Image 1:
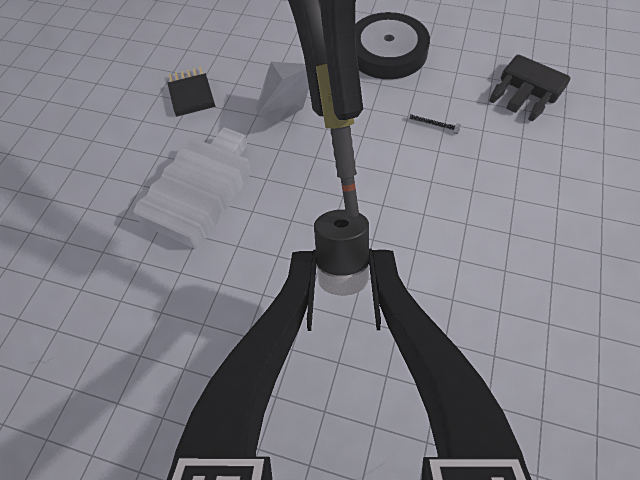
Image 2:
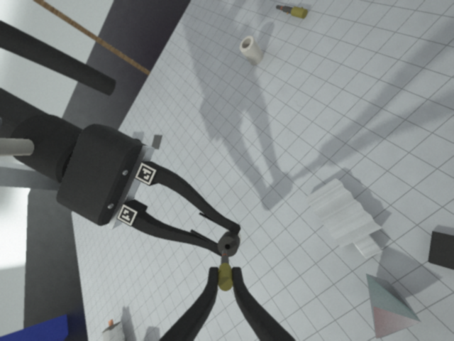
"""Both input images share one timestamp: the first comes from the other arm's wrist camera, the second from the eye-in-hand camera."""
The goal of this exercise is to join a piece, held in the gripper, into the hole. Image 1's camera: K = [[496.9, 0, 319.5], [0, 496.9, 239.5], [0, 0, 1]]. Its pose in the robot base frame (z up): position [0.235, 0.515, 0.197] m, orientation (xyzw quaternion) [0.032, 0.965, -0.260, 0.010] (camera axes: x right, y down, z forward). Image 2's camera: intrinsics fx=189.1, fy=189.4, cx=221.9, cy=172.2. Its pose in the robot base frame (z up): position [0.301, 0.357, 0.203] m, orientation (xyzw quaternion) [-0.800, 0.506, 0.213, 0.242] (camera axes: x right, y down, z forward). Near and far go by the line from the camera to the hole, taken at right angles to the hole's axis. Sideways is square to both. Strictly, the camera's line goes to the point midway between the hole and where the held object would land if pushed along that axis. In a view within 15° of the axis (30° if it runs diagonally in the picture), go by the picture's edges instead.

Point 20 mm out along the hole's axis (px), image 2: (221, 256)
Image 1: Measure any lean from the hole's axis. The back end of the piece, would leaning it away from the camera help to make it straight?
No
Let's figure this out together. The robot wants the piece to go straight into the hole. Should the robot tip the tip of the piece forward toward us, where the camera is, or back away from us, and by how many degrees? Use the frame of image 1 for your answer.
Back away from us, 12 degrees.
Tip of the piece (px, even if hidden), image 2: (224, 251)
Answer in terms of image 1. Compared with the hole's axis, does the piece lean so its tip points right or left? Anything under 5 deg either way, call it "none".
Right
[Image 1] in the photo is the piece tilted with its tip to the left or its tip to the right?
right
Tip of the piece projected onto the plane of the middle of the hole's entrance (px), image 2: (225, 250)
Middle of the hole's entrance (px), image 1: (341, 223)
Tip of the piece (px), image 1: (352, 215)
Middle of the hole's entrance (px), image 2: (227, 246)
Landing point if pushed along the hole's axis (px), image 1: (352, 223)
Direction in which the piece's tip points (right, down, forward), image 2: [0.00, 0.00, 1.00]
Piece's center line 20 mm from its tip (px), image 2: (224, 262)
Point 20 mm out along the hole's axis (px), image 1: (339, 168)
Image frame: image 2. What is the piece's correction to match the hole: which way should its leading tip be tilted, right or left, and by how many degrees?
Right, 12 degrees
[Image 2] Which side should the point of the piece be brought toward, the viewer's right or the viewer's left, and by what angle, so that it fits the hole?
The viewer's right, 12°
